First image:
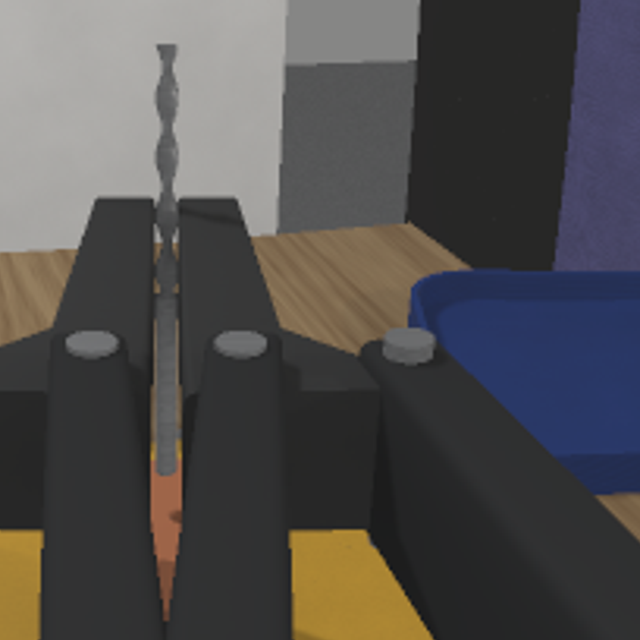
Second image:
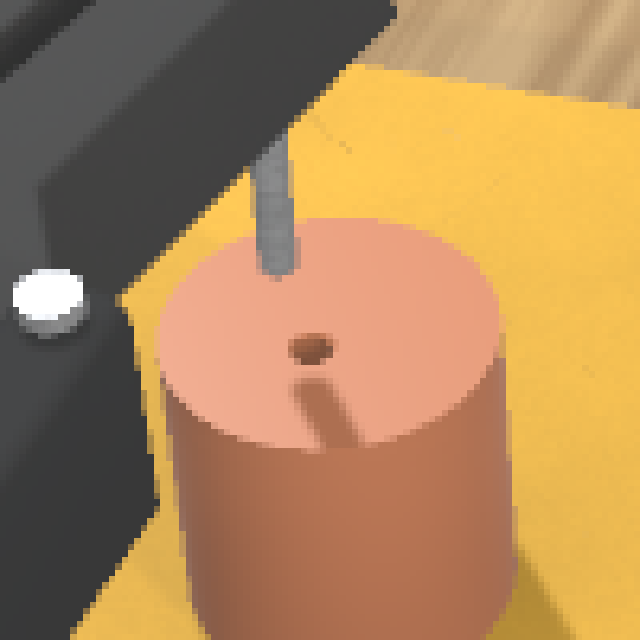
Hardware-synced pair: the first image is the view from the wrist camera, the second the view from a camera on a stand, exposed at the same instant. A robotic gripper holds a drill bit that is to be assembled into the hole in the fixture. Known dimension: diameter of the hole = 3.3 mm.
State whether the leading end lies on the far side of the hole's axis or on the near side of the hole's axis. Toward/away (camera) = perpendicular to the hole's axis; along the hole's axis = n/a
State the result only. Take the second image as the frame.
Far side
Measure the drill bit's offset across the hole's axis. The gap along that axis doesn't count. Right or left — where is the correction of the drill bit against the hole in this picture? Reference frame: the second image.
Right
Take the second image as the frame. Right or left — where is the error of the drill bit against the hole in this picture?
Left
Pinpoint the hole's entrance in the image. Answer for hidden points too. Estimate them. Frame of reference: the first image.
(181, 515)
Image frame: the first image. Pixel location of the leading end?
(165, 472)
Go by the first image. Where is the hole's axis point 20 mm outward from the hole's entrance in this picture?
(185, 391)
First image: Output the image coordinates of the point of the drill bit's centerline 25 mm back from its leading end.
(166, 304)
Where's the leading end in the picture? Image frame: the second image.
(278, 267)
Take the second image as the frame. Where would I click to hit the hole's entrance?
(311, 348)
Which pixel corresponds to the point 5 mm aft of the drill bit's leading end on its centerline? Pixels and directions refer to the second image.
(274, 216)
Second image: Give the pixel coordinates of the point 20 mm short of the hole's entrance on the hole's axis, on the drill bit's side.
(291, 150)
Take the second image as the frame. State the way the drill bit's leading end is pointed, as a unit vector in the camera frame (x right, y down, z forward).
[0.07, 0.74, 0.67]
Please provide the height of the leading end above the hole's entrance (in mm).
7.3
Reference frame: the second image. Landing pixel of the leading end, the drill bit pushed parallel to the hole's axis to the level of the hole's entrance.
(286, 338)
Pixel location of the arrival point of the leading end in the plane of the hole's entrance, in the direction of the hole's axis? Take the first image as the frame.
(164, 515)
